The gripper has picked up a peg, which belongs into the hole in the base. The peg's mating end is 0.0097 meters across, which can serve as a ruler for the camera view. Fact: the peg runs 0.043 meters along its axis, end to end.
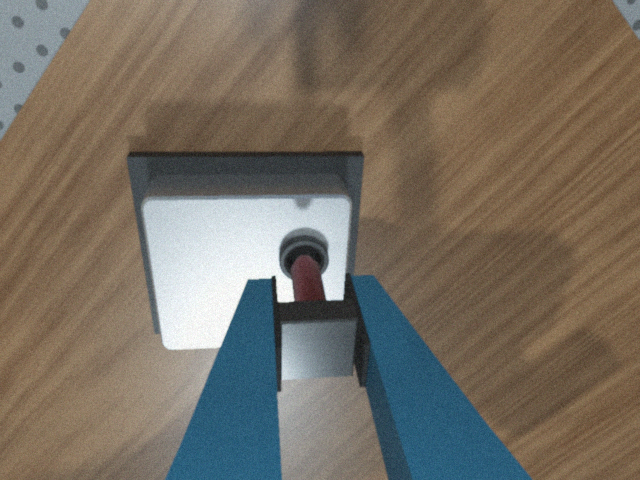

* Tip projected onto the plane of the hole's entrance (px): (301, 245)
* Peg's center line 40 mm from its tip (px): (316, 342)
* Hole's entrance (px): (304, 262)
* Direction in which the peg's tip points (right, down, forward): [-0.11, -0.50, 0.86]
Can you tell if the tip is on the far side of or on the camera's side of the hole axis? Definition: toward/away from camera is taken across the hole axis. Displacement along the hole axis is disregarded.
Camera's side
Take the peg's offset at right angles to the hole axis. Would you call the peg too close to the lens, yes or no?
Yes
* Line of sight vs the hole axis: 32.5°
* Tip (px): (303, 261)
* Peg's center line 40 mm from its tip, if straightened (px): (316, 342)
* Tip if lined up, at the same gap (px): (306, 278)
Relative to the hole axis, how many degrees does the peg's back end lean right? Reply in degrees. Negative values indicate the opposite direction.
0.0
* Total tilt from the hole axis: 0.1°
